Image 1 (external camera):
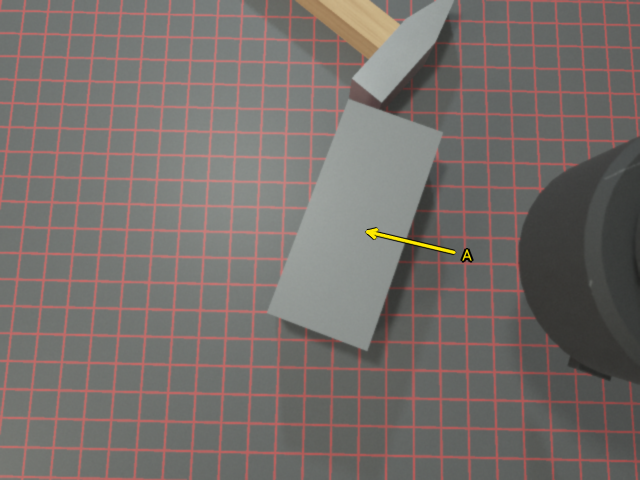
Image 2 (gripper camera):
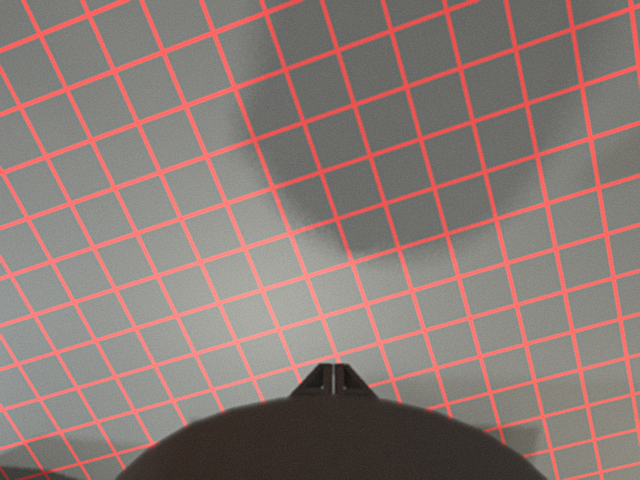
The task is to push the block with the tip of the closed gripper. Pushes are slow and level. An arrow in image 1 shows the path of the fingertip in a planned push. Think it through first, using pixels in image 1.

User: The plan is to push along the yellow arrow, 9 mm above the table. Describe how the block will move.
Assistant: Center of mass: [354, 225]
Path: [453, 252] to [367, 231]
Looking along the push, its line passes 1 mm left of the center of mass.
That leaves almost no lever to turn it.
Answer: It slides along with almost no turn.
